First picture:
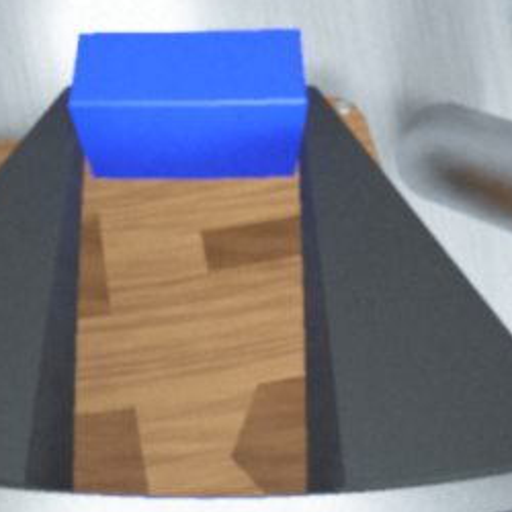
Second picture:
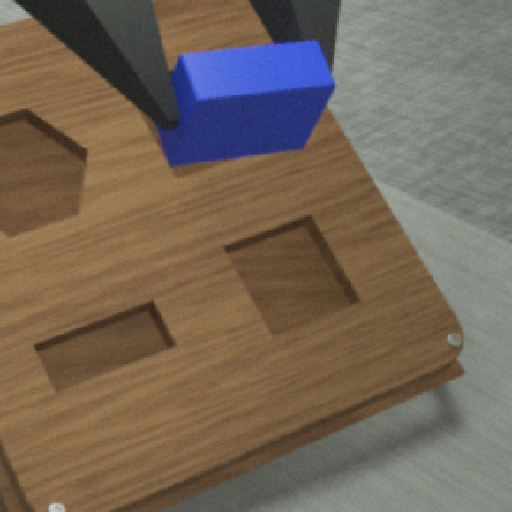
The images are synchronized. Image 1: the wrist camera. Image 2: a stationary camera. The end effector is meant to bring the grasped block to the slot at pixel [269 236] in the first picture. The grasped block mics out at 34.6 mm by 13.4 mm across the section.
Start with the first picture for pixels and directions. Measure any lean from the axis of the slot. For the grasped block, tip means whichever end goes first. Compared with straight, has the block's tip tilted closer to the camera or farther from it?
Farther from the camera.
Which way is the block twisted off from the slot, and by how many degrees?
Clockwise, 10°
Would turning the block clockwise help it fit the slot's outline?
No.
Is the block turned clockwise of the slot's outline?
Yes.
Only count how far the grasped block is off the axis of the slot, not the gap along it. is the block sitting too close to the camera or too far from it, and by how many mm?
too close to the camera, 15.9 mm
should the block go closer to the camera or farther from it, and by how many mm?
farther from the camera, 15.9 mm
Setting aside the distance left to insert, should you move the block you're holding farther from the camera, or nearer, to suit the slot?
Farther
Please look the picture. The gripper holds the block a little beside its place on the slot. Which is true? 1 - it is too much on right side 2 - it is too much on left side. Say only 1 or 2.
2
